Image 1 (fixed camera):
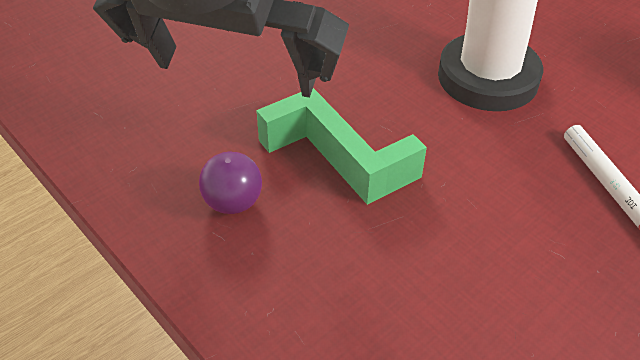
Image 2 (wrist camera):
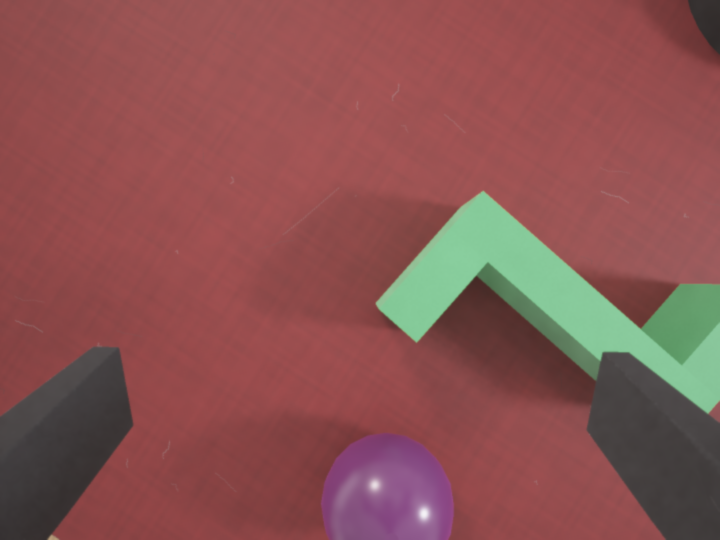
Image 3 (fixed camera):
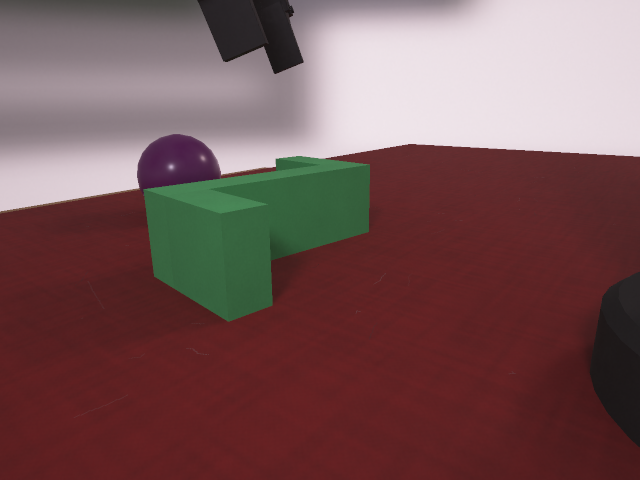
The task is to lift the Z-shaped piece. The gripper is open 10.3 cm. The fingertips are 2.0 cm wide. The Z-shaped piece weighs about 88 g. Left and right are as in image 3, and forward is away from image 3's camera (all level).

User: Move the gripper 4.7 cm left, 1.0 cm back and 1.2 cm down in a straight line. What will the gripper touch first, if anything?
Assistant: Nothing
